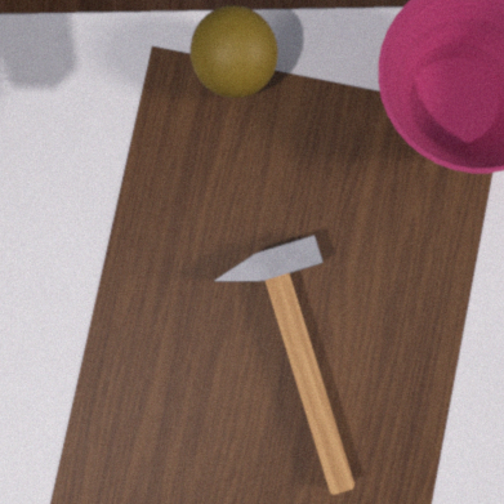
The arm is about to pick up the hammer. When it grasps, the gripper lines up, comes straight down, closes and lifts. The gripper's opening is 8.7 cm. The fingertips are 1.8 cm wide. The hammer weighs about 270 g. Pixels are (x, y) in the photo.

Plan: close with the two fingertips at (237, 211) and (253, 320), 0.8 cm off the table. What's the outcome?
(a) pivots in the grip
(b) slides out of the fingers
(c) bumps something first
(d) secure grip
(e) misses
d
